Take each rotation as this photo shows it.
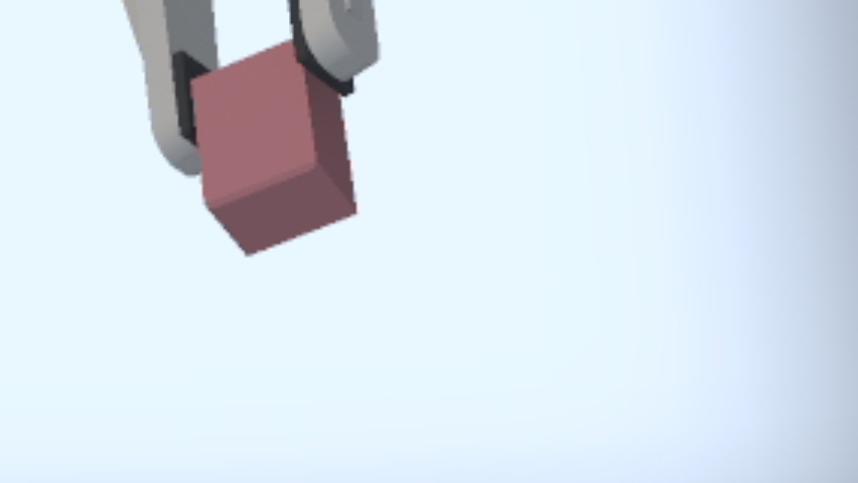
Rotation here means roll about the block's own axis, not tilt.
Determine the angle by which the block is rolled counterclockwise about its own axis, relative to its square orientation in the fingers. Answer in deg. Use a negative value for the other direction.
-13.5

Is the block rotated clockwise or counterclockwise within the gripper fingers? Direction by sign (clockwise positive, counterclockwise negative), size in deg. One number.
+13.5
